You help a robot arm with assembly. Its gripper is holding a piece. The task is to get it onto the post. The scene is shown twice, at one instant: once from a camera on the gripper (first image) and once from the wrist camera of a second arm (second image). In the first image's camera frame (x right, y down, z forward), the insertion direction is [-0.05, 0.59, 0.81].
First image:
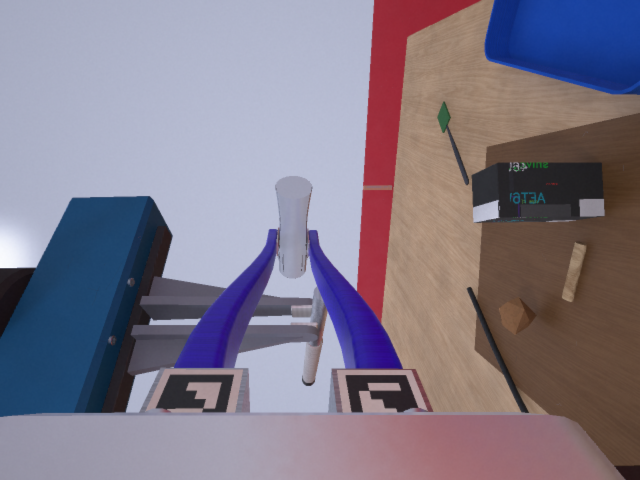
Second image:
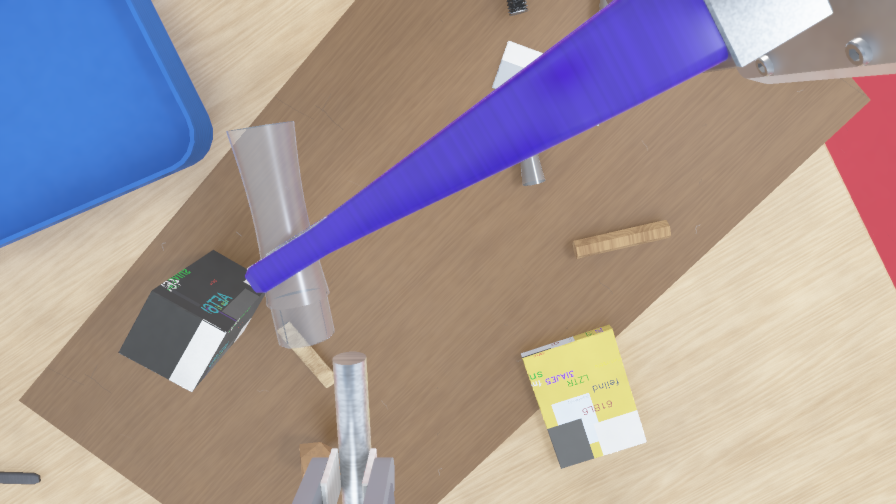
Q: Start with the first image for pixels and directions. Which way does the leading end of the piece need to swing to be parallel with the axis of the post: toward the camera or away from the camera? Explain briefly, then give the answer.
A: Leading end at (292, 268)
30 mm back along its center line: (293, 222)
If it were straight, that would be at (293, 229)
The difference has a component of 7.3 px away from the camera
At about 1.86 px/mm, that's 7.3 / 1.86 = 3.9 mm
Its tail end leans asin(3.9 / 30) = 7° that way, so its leading end points toward the camera
=> Away
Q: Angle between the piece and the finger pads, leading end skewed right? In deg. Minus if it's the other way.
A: 0
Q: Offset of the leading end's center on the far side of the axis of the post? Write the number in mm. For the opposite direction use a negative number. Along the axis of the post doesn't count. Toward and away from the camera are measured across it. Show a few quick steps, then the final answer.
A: The first image: leading end at (292, 268), post at (322, 292)
The second image: leading end at (307, 337), post at (349, 358)
Let g be the gap along the axis, d the offset away from the first image's camera, and s the offset to the right in the first image
s ≈ -15.7 mm
In the first image it looks 9.0 mm out along the axis: 0.48 g + 0.87 d + 0.08 s = 9.0
In the second image it looks 5.6 mm out along the axis: 0.92 g + 0.11 d + 0.37 s = 5.6
Solving: g = 11.8 mm, d = 5.3 mm
=> 5.3
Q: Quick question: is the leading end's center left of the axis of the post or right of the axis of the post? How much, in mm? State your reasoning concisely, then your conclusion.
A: Leading end at (292, 268), post at (322, 292)
Gap along the axis ≈ 11.9 mm
Pushed straight on, it lands at (292, 280)
Its miss has a component of 31.2 px left
Scale that way ≈ 1.99 px/mm
Offset = 31.2 / 1.99 = 15.7 mm
=> Left, 15.7 mm
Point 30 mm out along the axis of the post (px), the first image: (327, 259)
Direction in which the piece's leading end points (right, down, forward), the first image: [-0.05, 0.69, 0.72]
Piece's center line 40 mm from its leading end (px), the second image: (269, 167)
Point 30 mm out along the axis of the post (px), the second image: (342, 246)
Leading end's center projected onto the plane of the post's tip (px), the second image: (310, 384)
